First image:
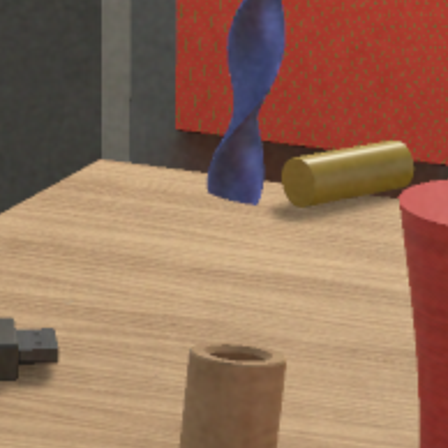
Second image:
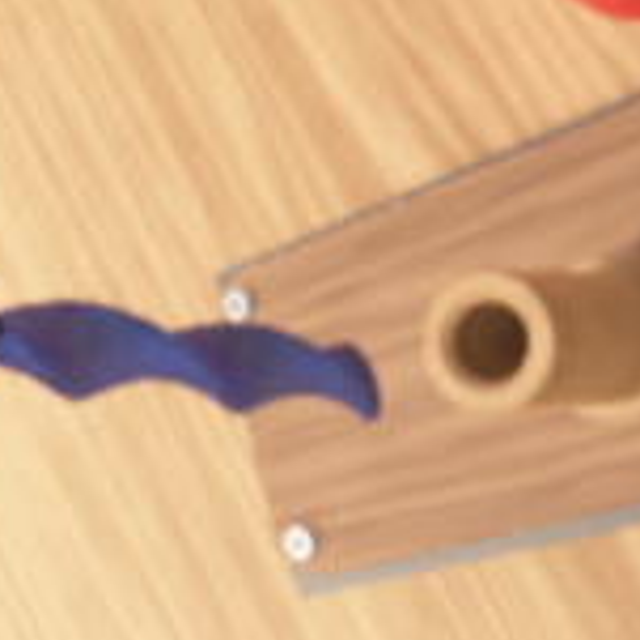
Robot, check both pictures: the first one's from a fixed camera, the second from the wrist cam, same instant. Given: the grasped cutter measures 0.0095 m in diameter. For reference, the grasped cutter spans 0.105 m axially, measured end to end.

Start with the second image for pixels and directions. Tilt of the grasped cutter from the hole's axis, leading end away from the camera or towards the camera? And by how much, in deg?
1 degree away
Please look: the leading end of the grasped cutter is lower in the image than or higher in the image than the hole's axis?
lower
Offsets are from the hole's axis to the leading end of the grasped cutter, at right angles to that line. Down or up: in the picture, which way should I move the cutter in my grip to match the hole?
up
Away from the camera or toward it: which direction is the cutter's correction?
Away from the camera.
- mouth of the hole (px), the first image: (238, 353)
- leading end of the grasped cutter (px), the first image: (232, 198)
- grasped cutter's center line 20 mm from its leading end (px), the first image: (249, 84)
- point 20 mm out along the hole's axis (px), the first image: (250, 240)
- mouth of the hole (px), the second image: (485, 341)
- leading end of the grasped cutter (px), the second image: (358, 381)
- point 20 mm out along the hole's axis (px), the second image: (382, 344)
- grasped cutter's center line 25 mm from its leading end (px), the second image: (208, 365)
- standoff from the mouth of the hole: 26.7 mm
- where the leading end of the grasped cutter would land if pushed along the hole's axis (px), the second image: (499, 374)
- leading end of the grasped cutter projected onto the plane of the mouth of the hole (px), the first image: (216, 348)
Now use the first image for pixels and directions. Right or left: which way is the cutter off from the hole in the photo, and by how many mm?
Left, 3.7 mm
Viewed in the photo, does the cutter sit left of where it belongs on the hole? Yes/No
Yes
